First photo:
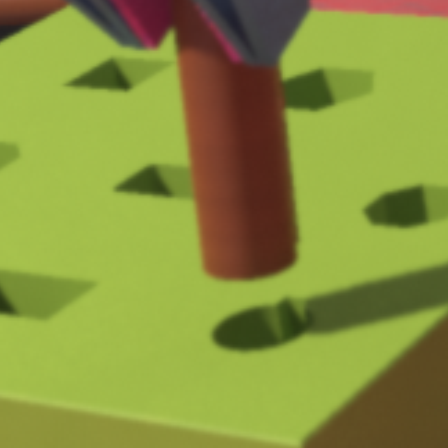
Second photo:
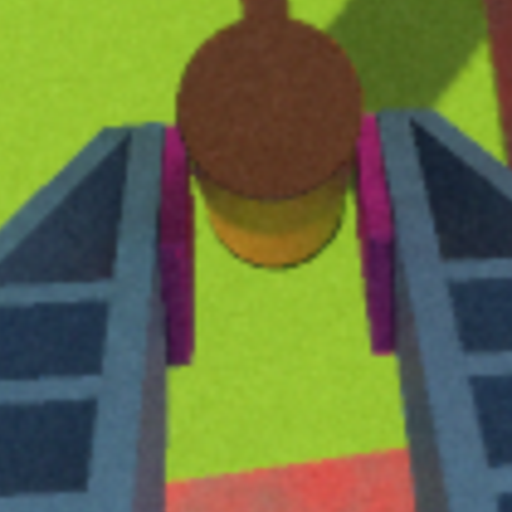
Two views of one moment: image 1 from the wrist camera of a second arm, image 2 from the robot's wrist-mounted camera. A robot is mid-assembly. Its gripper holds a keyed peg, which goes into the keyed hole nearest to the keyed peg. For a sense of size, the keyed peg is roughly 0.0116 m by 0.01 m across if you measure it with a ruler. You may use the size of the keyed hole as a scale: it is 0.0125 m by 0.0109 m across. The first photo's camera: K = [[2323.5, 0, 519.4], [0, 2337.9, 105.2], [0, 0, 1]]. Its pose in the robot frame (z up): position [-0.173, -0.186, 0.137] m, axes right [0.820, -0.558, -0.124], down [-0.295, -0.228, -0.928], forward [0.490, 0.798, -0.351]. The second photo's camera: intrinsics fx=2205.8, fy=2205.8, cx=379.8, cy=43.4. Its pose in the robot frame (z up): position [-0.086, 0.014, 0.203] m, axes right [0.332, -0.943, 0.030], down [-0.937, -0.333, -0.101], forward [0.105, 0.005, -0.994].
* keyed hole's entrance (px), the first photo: (262, 327)
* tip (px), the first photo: (250, 263)
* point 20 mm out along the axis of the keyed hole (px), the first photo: (230, 151)
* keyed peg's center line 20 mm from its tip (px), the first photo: (229, 79)
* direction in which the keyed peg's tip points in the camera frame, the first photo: [0.07, 0.95, 0.31]
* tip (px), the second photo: (274, 197)
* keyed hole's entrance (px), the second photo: (275, 199)
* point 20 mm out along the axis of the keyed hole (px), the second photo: (270, 189)
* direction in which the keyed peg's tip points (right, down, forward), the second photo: [-0.04, 0.17, 0.98]
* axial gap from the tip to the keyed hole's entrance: 7.4 mm
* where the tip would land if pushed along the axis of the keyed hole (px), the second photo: (276, 200)
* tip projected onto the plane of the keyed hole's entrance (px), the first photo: (262, 327)
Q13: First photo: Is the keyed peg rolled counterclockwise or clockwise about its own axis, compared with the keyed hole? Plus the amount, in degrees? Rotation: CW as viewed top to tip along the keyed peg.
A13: clockwise, 5°
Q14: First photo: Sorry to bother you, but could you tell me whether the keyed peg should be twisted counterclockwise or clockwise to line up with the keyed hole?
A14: Counterclockwise
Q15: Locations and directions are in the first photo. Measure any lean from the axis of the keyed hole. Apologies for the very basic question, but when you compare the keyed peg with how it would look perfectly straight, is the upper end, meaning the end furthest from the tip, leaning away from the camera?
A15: Yes
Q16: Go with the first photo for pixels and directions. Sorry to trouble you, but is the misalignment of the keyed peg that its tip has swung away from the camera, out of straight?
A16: No
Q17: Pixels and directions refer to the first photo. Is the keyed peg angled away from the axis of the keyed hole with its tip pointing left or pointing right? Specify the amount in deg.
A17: left, 3°
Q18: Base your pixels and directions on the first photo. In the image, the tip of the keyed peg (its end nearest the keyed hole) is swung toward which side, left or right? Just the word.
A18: left
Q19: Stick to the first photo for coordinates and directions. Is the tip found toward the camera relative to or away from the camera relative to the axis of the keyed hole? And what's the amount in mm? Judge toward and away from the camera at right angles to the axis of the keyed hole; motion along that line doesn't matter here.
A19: toward, 0.1 mm
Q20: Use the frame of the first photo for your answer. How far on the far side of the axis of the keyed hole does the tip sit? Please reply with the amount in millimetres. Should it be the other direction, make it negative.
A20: -0.1
